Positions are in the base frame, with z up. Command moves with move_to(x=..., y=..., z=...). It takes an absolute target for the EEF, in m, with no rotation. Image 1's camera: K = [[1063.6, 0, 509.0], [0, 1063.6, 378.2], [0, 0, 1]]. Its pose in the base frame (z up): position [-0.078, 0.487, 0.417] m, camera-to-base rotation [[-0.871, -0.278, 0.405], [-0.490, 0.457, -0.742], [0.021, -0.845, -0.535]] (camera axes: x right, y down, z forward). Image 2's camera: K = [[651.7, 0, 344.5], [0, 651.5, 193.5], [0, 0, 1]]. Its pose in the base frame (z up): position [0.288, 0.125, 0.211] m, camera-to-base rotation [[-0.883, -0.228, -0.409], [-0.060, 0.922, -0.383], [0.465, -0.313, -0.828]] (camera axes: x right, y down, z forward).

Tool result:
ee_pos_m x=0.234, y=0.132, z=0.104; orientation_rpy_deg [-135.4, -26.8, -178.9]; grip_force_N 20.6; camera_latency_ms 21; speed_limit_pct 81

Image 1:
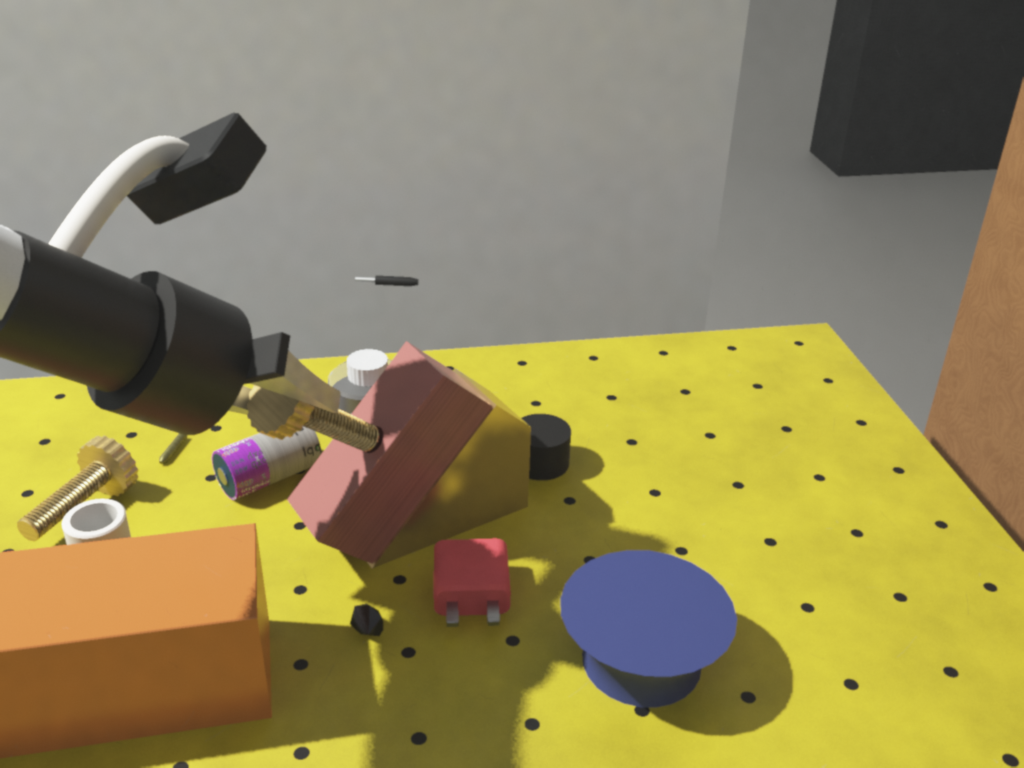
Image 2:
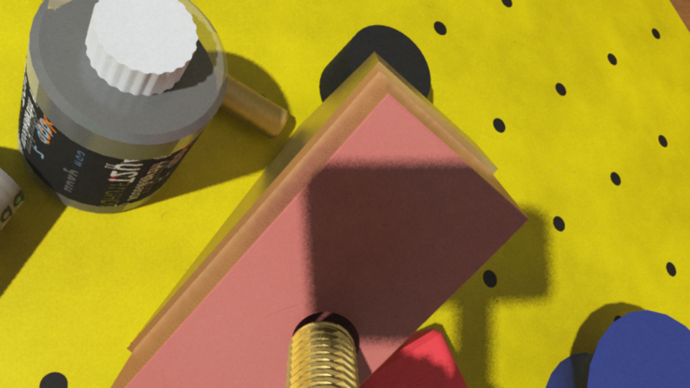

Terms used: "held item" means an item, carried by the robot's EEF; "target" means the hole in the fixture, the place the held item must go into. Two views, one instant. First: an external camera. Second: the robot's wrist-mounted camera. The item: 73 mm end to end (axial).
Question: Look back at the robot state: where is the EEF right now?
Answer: x=0.234, y=0.132, z=0.104
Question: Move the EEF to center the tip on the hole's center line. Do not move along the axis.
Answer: move_to(x=0.233, y=0.132, z=0.104)
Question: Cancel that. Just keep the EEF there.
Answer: move_to(x=0.234, y=0.132, z=0.104)
